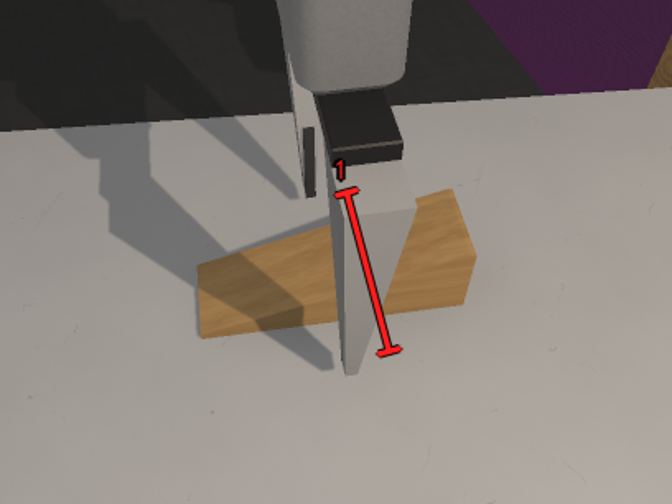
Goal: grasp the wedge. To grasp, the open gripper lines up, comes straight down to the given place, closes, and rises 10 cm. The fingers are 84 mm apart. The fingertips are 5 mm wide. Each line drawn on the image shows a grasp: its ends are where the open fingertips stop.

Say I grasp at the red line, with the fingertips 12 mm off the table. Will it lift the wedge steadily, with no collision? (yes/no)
yes
